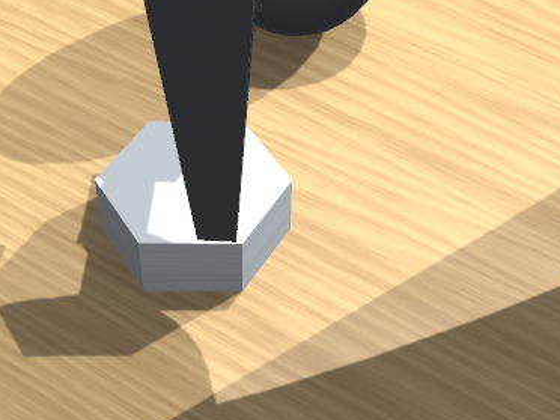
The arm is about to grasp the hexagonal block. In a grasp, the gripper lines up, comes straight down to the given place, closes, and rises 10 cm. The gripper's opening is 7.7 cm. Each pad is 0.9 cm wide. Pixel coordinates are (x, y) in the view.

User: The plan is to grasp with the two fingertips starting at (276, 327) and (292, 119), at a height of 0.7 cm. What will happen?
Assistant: A finger catches its edge, and pushes it aside.
